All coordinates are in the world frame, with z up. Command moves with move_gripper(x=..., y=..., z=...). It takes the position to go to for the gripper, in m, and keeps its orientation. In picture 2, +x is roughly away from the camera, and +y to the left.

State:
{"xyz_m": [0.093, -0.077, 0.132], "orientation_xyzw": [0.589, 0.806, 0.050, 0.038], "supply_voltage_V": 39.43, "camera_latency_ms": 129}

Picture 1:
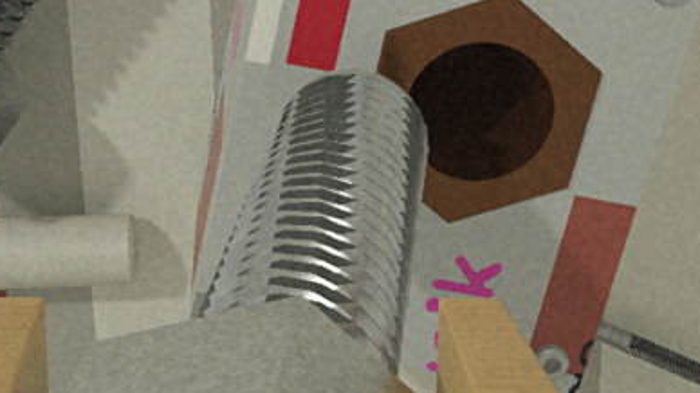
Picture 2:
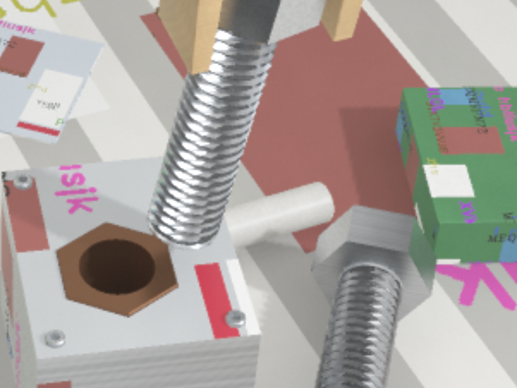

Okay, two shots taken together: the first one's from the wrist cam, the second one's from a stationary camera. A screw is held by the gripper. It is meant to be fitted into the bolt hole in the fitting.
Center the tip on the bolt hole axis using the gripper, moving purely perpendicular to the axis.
move_gripper(x=0.088, y=-0.060, z=0.132)
